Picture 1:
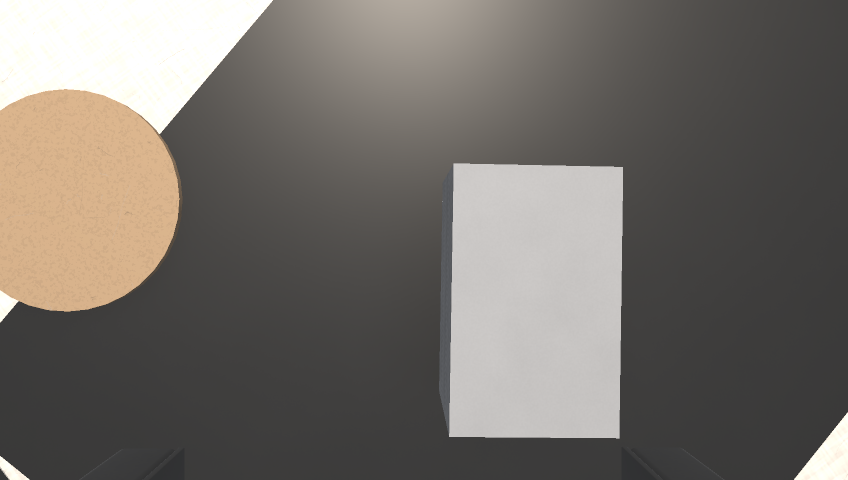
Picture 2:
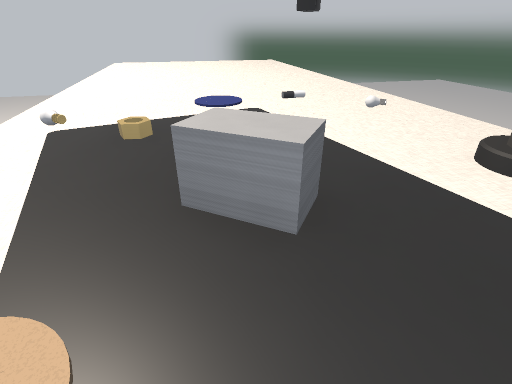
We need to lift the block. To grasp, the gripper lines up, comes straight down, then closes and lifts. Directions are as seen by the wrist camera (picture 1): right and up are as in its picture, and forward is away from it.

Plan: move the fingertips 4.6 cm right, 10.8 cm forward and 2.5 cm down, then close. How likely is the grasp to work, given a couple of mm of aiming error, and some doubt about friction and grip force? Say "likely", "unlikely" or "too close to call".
too close to call

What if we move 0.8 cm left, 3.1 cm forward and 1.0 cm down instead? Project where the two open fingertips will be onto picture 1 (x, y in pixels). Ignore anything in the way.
[202, 464] and [560, 463]

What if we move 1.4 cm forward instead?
[205, 450] and [604, 450]

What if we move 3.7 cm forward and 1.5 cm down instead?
[234, 473] and [580, 472]

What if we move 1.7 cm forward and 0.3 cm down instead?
[211, 457] and [599, 456]

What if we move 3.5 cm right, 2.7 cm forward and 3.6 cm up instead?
[347, 306] and [711, 308]

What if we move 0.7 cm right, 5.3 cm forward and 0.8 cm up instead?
[272, 383] and [589, 383]
